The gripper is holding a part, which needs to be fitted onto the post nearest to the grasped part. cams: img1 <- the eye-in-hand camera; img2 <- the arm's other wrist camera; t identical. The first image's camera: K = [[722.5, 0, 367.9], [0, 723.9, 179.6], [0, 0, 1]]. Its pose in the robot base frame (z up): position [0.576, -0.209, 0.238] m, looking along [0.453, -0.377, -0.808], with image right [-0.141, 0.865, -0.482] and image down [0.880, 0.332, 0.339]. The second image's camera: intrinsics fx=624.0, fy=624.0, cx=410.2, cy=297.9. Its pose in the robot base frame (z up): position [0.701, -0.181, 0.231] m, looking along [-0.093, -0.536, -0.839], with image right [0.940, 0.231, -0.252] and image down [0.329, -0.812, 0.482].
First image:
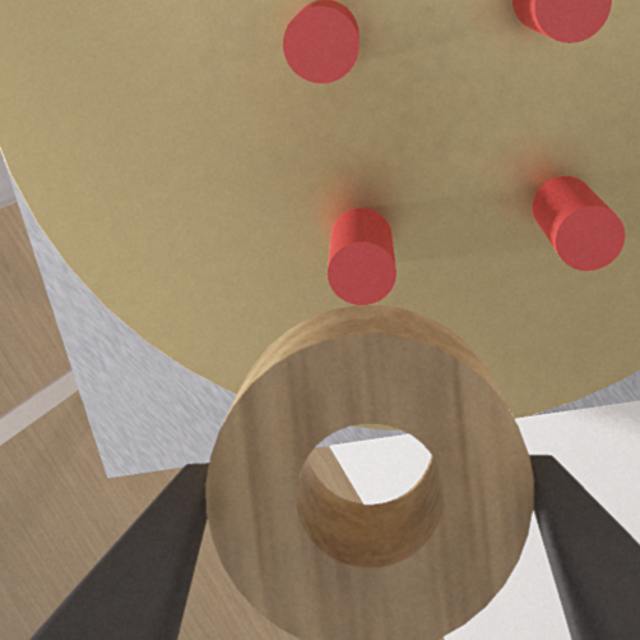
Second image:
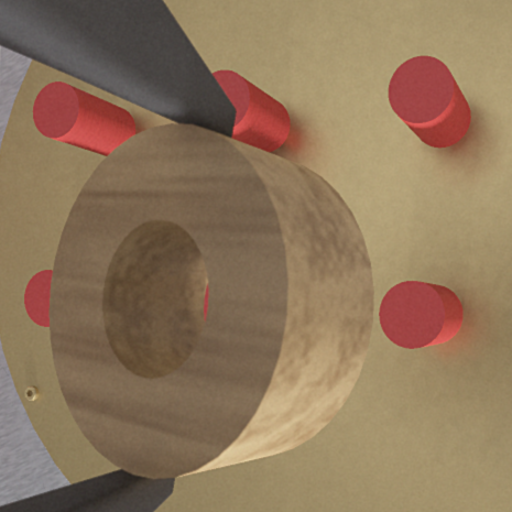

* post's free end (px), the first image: (361, 274)
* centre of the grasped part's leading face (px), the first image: (369, 442)
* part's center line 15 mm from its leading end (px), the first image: (369, 485)
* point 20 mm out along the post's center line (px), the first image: (362, 309)
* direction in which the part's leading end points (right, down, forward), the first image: [0.00, -0.06, 1.00]
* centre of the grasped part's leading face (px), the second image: (250, 305)
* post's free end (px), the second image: (411, 314)
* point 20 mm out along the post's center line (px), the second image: (389, 315)
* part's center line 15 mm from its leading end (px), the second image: (171, 299)
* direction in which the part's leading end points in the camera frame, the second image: [0.49, 0.06, 0.87]
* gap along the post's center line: 0.0764 m
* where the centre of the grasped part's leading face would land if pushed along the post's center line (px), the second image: (394, 307)
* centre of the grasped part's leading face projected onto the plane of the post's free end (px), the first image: (364, 256)
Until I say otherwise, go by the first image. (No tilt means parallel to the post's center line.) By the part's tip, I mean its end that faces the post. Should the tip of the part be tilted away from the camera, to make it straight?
No
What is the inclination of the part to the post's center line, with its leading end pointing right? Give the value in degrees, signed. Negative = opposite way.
0
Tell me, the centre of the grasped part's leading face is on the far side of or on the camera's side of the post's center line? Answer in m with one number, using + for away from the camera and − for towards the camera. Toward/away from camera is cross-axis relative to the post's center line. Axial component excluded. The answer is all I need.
-0.0051
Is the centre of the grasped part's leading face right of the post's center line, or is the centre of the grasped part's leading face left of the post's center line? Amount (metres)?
right, 0.0009 m
